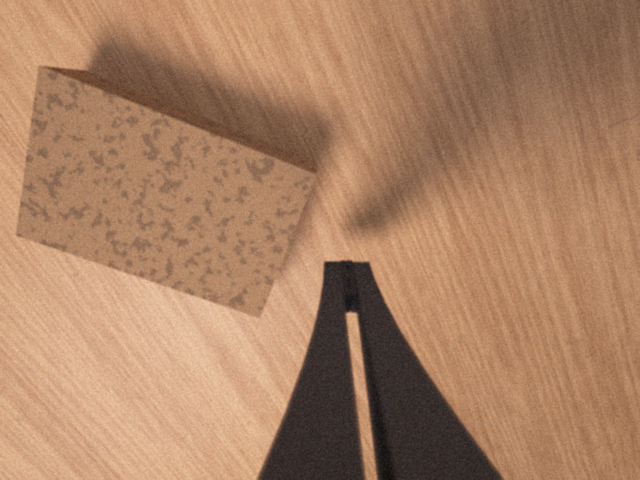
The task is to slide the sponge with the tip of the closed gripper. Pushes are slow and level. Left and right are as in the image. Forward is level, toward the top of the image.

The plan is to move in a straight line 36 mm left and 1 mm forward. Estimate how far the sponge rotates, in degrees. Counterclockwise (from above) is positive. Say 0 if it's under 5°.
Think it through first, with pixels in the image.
The push goes from (346, 267) to (257, 266).
In the image, it goes mostly left.
The center of mass is at (174, 197). Projected to the push's height, it's at (169, 200).
The push's line passes below the center of mass.
Pushing left, below the center of mass, turns it clockwise.
Answer: -9

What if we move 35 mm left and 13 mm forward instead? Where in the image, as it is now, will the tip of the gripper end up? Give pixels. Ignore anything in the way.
(255, 237)

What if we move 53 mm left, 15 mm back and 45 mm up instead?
(179, 372)
